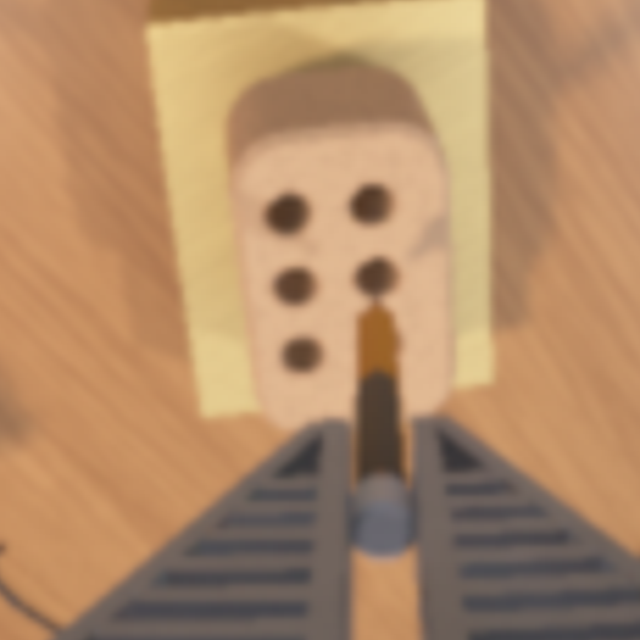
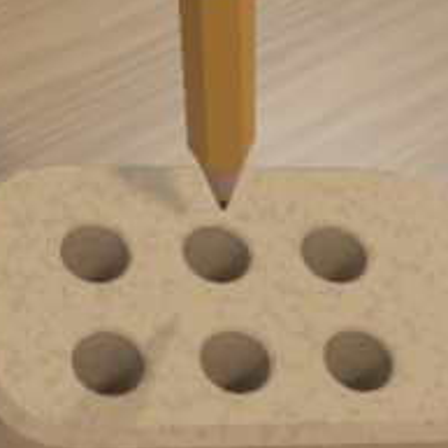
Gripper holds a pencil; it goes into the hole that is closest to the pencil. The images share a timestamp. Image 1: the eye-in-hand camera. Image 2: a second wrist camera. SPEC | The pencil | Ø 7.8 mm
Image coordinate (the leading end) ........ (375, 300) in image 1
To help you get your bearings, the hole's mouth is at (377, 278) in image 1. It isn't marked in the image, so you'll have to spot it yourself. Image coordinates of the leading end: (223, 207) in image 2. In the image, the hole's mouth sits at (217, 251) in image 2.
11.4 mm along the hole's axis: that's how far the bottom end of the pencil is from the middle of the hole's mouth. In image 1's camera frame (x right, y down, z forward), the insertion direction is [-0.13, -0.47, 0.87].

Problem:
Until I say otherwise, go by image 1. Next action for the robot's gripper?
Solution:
Tilt the pencil's tail end 3° right and 15° farther from the camera, pivoting on its leading end. Shift the pencil 1.3 mm right and 2.2 mm farther from the camera. Then guide it straight in.
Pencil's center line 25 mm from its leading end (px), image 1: (377, 344)
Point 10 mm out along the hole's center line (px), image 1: (384, 305)
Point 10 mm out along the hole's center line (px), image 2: (234, 203)
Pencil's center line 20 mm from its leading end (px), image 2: (220, 117)
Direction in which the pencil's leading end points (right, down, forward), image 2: [0.03, 0.58, 0.81]
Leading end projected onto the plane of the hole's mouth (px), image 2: (203, 262)
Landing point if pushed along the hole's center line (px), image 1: (368, 270)
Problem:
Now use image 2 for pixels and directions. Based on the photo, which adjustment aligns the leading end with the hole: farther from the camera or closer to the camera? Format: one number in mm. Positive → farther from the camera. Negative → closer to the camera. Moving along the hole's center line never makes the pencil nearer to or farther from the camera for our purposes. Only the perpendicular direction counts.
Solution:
+2.3
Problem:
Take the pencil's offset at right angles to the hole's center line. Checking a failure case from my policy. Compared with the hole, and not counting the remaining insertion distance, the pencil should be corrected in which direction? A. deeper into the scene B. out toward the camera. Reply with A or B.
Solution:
A
